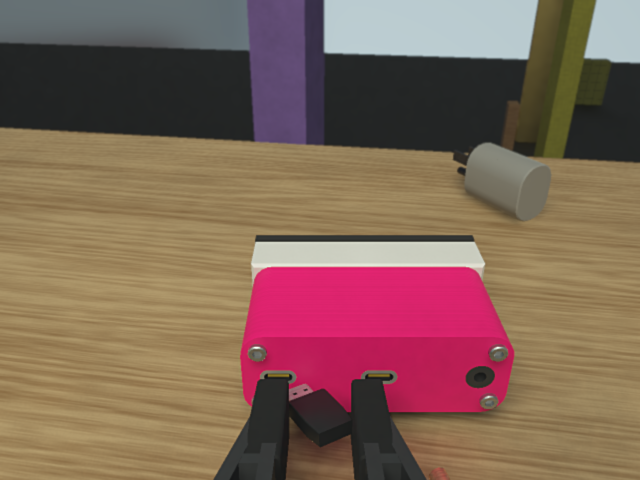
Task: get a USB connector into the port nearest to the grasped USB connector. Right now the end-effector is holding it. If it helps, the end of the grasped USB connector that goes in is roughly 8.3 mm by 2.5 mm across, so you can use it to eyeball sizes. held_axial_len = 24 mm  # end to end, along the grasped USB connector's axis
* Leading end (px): (295,390)
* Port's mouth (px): (278,377)
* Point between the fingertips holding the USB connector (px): (319,408)
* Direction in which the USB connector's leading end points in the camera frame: [-0.50, -0.28, 0.82]
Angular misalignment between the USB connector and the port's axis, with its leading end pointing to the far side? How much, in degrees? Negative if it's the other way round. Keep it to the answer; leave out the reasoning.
12
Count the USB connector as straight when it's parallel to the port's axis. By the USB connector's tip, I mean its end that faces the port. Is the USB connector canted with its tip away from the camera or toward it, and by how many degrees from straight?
Tip away from the camera, 12°
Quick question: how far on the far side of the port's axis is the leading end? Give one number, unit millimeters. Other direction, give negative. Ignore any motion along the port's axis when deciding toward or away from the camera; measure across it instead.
1.8
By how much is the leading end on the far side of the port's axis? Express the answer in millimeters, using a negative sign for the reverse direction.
1.8
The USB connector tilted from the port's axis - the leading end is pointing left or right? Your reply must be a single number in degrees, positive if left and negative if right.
29
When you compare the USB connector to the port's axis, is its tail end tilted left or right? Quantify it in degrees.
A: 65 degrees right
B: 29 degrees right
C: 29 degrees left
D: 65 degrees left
B
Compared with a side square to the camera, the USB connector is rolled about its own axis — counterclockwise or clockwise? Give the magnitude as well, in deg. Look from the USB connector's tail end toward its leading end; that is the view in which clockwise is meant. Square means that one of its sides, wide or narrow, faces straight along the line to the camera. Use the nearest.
Clockwise, 32 degrees
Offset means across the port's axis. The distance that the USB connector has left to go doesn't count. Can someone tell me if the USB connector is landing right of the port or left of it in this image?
It's landing right of it.
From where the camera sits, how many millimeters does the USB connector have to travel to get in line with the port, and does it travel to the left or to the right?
5.7 mm, to the left
